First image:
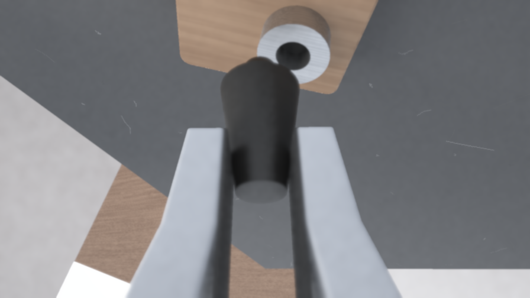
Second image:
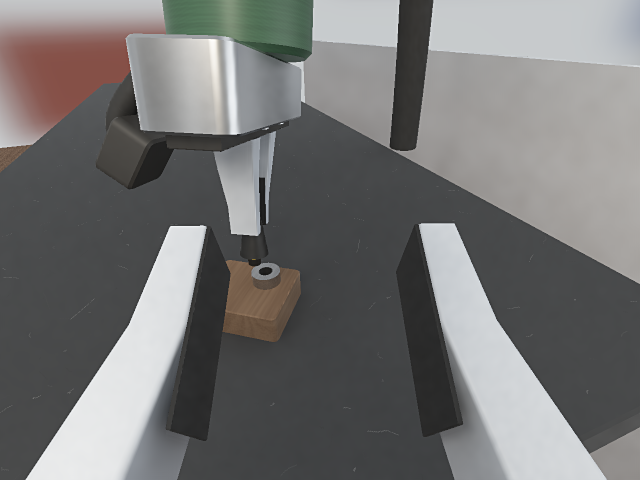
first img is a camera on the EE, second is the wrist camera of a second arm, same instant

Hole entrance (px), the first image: [292, 56]
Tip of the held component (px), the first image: [259, 68]
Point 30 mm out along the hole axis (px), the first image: [279, 144]
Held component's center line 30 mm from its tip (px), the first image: [261, 177]
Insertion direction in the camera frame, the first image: [0.15, -0.80, 0.58]
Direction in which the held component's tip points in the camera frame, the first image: [-0.02, -0.83, 0.55]
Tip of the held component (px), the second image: [254, 263]
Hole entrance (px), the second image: [265, 271]
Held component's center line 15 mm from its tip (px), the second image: [253, 242]
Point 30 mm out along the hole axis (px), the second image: [260, 233]
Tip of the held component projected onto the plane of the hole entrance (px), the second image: [256, 277]
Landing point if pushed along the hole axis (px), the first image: [266, 40]
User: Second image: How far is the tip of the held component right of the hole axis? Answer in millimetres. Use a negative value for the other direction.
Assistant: -6.5
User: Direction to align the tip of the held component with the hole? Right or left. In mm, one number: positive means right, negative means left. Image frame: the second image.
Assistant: +6.5
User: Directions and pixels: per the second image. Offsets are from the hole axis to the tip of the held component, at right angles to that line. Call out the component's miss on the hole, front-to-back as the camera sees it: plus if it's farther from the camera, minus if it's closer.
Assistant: -5.4 mm
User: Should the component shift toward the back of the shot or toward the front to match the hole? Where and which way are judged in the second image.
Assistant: Toward the back
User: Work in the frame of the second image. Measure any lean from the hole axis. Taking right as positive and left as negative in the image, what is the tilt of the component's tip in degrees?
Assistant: -5°
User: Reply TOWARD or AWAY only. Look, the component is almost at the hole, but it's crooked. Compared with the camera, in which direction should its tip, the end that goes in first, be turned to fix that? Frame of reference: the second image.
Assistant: AWAY
